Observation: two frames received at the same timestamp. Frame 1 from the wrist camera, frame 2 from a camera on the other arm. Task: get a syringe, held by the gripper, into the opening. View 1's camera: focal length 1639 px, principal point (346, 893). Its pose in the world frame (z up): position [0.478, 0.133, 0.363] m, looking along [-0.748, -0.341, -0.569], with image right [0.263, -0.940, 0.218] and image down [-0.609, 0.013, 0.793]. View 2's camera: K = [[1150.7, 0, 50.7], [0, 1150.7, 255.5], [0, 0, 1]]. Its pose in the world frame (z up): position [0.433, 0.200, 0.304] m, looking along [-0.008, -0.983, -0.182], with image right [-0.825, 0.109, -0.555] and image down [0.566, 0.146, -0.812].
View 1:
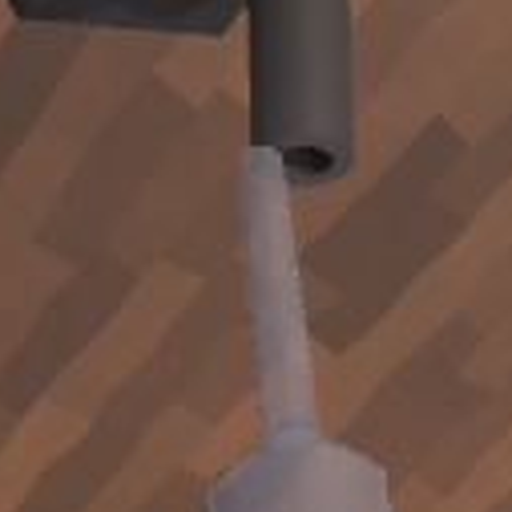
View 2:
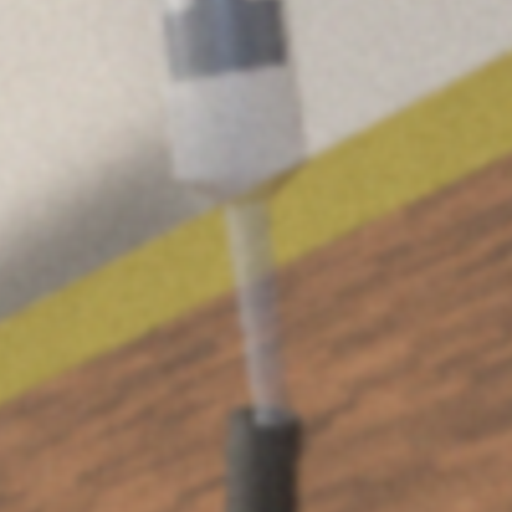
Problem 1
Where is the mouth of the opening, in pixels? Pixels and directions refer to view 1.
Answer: (303, 161)
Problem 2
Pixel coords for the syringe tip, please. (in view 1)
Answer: (259, 160)
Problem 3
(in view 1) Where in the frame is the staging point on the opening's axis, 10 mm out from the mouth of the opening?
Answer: (307, 307)
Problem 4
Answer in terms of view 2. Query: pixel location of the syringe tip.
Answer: (274, 419)
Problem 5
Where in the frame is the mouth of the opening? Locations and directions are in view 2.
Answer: (264, 414)
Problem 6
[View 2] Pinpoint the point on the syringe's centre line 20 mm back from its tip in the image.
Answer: (246, 205)
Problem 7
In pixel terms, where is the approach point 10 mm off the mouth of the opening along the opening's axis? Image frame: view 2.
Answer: (268, 310)
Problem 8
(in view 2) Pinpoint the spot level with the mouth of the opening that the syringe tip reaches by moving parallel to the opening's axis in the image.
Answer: (274, 423)
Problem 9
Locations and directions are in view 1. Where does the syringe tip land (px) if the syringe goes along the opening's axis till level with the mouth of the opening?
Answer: (258, 154)
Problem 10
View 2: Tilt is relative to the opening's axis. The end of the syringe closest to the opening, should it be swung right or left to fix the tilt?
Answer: It should be swung left.
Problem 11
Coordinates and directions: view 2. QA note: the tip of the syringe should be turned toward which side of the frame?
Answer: Left
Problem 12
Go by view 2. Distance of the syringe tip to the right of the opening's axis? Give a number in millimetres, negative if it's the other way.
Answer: 0.9
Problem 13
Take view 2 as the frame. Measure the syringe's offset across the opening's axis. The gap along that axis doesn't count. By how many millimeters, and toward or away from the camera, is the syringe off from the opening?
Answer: 3.0 mm toward the camera.
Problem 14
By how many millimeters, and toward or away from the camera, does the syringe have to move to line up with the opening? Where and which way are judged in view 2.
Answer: 3.0 mm away from the camera.
